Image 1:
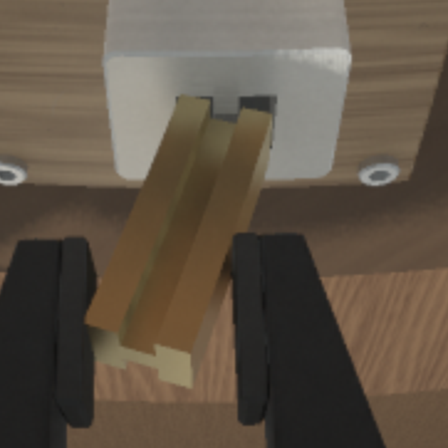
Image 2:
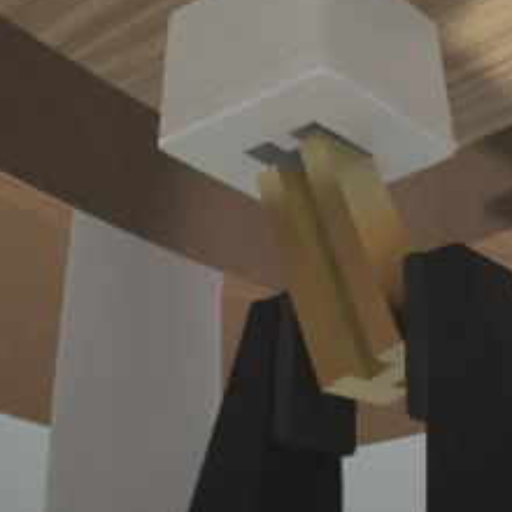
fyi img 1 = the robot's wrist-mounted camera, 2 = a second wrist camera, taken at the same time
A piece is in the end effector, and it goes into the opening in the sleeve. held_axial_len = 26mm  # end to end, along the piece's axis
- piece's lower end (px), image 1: (225, 130)
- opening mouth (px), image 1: (225, 124)
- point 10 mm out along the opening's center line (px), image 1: (226, 208)
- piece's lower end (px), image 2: (315, 169)
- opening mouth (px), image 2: (308, 154)
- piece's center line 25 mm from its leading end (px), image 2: (391, 370)
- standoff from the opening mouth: 0.0015 m
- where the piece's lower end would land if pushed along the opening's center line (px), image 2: (315, 157)
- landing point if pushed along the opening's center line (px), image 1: (225, 118)
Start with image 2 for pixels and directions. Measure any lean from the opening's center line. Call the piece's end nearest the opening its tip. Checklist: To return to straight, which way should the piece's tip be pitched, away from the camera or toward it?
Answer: The tip should be pitched 11° toward the camera.
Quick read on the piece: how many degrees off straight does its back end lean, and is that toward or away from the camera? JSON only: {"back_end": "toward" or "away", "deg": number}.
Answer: {"back_end": "toward", "deg": 11}
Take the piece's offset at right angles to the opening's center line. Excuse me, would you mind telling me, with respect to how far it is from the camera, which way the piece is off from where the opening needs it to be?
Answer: Too far from the camera
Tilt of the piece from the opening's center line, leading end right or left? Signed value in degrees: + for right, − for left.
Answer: -13
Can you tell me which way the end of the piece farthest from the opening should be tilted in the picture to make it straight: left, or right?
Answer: Left
